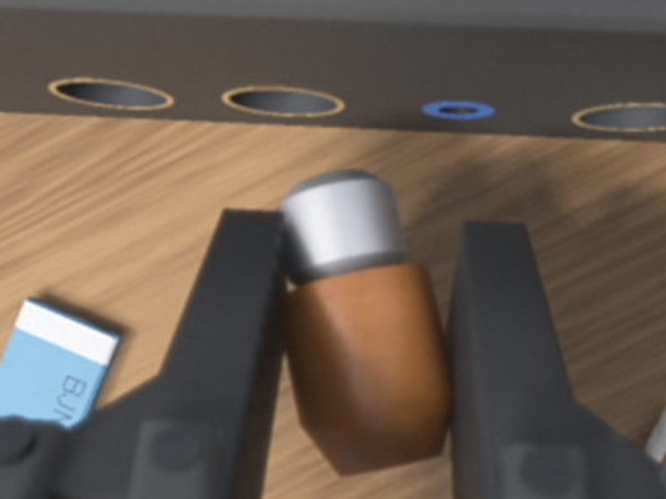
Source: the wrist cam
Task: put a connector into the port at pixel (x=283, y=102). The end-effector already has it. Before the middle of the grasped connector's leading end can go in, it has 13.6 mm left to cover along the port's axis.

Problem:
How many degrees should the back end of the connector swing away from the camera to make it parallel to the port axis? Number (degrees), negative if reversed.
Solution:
11

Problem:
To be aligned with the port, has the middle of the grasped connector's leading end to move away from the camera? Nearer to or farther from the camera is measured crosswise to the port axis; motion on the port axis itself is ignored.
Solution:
Yes

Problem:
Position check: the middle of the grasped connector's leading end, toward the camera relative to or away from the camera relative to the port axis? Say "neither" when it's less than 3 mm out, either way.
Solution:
Toward

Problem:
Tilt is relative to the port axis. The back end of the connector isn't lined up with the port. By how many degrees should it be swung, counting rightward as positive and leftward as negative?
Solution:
-14°

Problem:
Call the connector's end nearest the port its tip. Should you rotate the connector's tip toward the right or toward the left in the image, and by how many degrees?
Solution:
Toward the right, 14°

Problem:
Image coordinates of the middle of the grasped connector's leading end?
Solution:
x=330, y=184

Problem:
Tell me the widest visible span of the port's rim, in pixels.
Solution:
111

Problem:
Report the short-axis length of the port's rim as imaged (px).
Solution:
25

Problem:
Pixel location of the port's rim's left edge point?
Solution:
x=228, y=99

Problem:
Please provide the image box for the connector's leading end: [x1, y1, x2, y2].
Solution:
[289, 169, 370, 198]

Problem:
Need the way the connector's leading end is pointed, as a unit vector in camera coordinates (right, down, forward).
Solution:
[-0.20, -0.96, 0.19]

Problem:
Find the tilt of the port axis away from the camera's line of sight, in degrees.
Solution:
77

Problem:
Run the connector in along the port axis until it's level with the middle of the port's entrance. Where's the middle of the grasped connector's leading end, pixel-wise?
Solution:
x=335, y=82

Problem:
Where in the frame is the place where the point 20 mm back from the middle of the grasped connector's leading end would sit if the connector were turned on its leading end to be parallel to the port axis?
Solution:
x=321, y=336

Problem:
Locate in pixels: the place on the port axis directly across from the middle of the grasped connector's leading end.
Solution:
x=278, y=193

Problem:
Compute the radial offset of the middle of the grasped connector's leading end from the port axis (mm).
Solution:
15.9
